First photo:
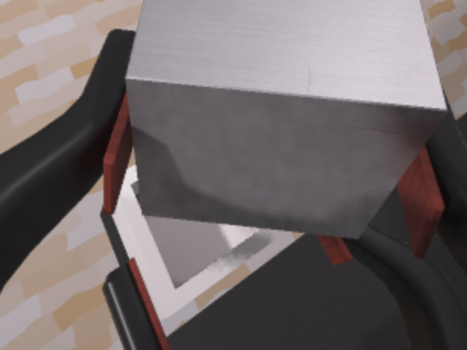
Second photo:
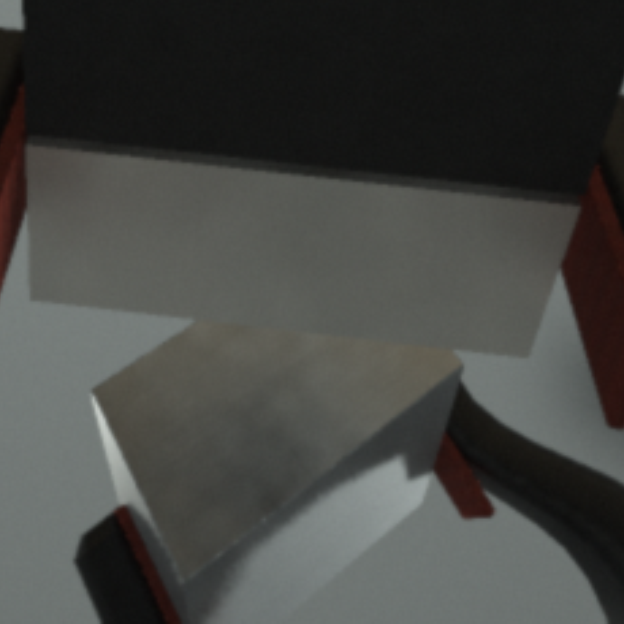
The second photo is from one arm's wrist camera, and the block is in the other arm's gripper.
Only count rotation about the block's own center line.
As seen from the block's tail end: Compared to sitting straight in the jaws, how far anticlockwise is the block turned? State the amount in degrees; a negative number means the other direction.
+2
